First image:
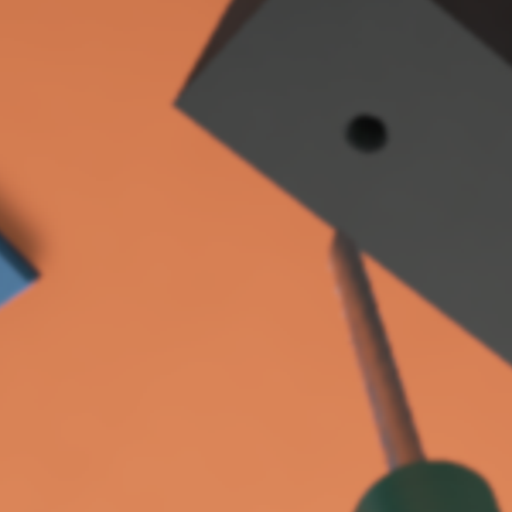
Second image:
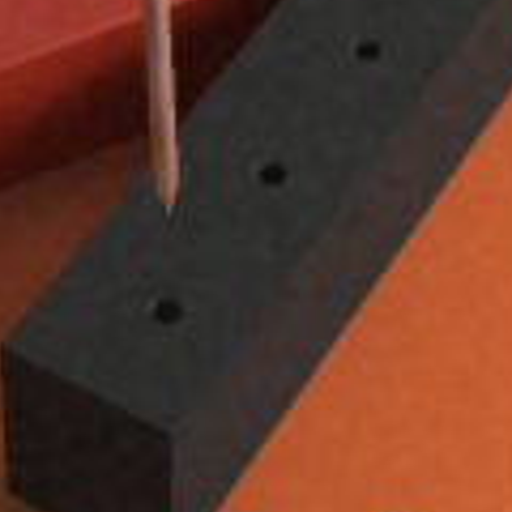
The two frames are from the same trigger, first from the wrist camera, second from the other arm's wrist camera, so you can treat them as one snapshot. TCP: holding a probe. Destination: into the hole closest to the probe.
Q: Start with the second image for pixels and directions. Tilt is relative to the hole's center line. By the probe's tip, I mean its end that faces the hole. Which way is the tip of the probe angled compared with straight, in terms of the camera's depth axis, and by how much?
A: Toward the camera, 17°
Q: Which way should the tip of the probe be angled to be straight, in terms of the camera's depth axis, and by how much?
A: Away from the camera, 17°
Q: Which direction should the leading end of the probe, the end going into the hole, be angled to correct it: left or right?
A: left
